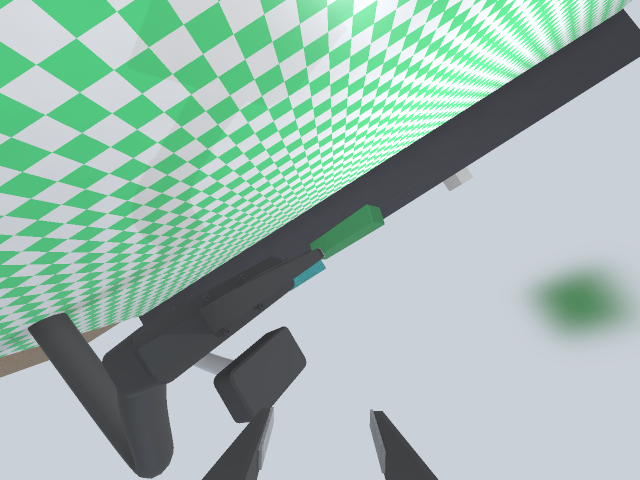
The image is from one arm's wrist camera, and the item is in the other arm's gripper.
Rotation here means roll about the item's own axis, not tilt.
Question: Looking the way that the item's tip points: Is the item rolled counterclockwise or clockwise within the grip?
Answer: Counterclockwise
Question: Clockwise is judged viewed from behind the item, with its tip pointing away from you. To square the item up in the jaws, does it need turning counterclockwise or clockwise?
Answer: Clockwise
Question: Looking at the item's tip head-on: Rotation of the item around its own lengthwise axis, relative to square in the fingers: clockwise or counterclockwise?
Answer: Clockwise
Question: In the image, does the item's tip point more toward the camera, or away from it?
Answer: Toward
